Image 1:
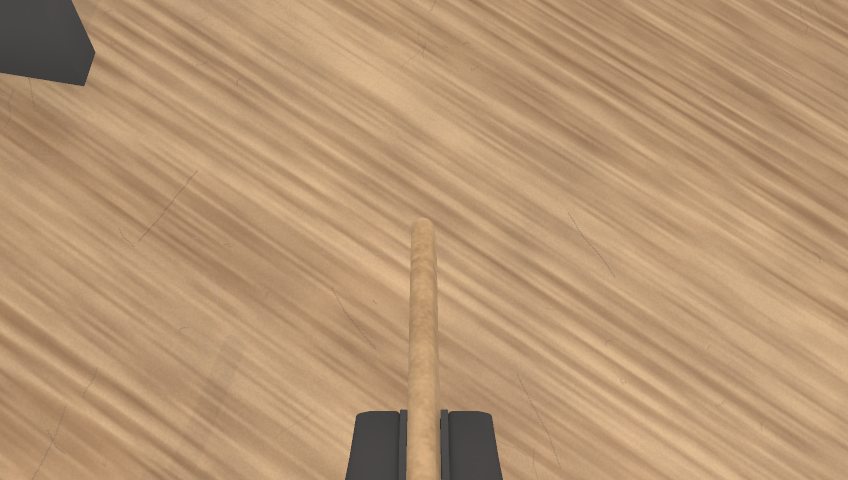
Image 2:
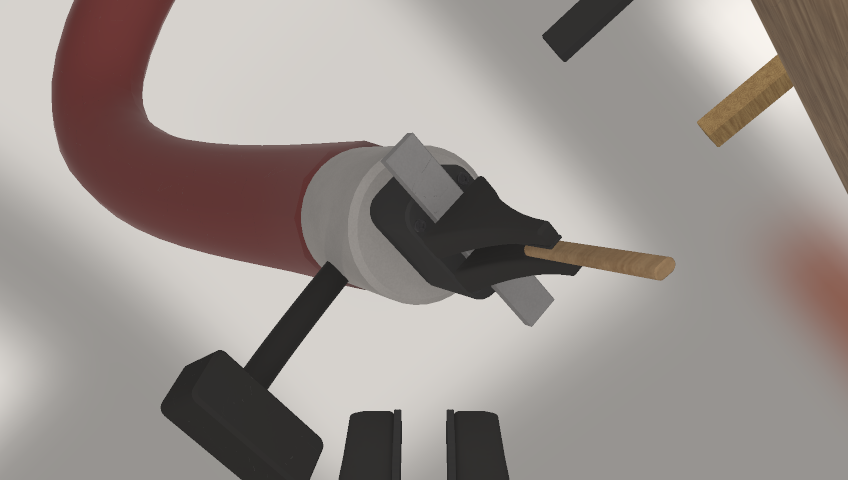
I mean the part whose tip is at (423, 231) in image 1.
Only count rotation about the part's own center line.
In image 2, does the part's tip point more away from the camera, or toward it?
Toward
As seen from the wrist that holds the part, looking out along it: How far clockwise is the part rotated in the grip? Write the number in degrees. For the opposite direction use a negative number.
-11
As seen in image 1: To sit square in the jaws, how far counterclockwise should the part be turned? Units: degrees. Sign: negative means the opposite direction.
-11
